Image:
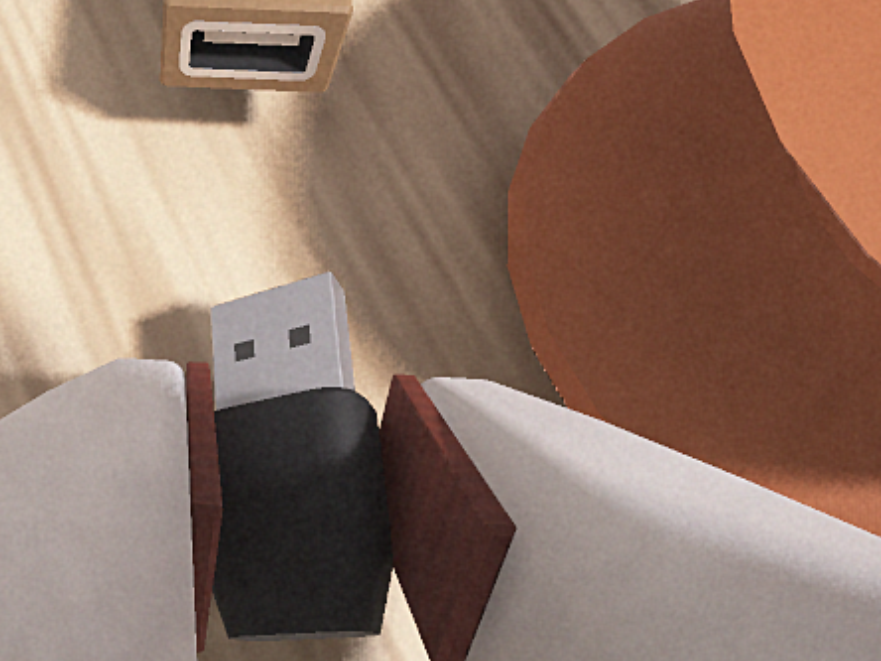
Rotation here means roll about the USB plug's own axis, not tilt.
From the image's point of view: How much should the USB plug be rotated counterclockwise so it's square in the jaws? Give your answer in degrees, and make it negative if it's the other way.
-31
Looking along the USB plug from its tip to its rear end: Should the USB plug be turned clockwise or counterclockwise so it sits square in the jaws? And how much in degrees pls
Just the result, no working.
counterclockwise, 31°
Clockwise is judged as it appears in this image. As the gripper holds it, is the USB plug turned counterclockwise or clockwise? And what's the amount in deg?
counterclockwise, 31°
